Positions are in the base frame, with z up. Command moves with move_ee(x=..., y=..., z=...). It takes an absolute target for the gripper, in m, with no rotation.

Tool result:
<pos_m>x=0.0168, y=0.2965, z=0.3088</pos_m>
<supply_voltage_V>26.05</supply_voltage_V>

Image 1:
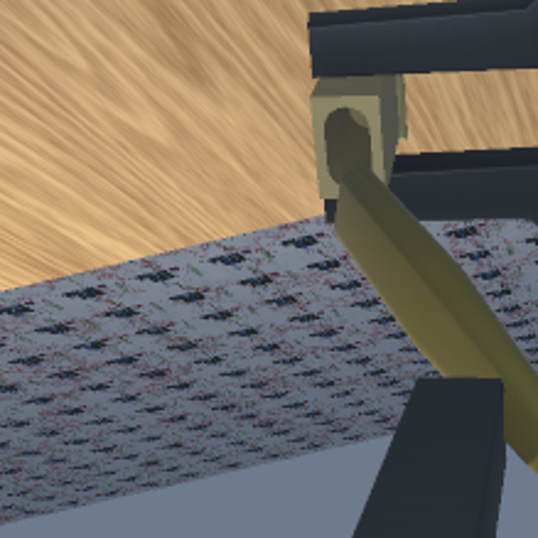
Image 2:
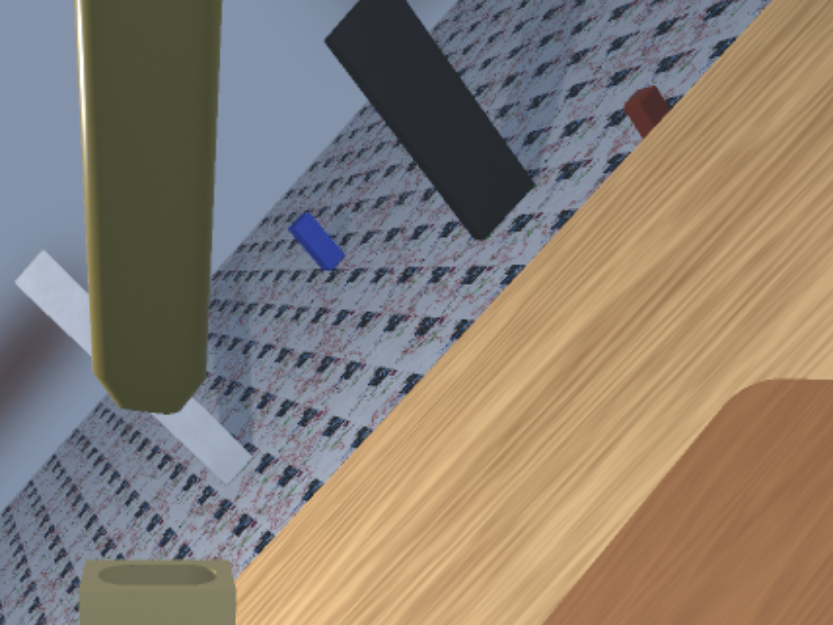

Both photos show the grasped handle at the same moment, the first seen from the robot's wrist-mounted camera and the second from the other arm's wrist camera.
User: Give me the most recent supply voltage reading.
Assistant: 26.05 V
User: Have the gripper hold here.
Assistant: move_ee(x=0.0168, y=0.2965, z=0.3088)
